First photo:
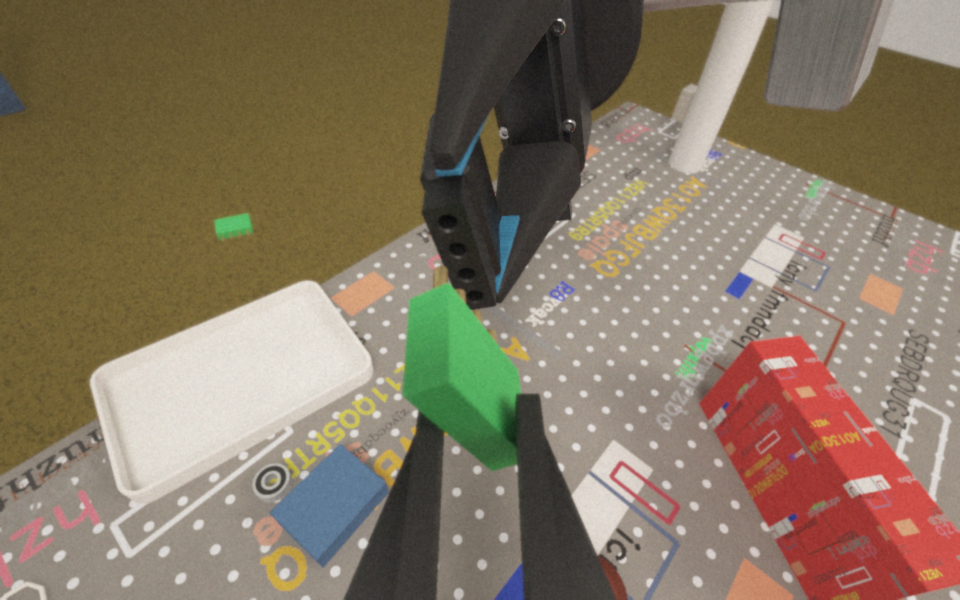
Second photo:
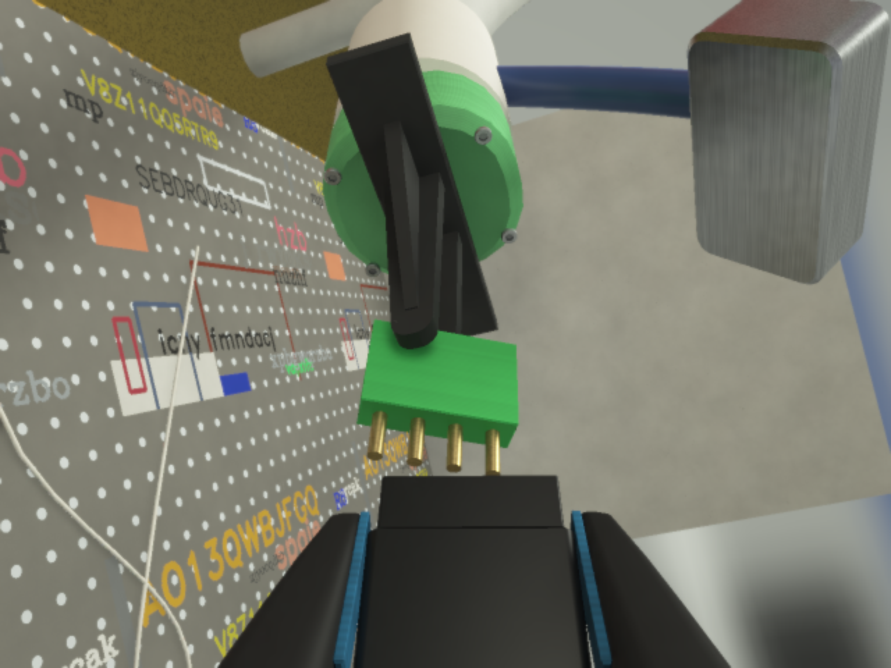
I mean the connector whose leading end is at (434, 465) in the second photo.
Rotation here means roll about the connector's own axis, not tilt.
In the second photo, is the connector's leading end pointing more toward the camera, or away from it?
Toward
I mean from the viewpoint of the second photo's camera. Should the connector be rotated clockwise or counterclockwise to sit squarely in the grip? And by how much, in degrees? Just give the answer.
Counterclockwise, 28°
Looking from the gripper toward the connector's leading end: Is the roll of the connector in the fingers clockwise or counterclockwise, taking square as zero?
Counterclockwise
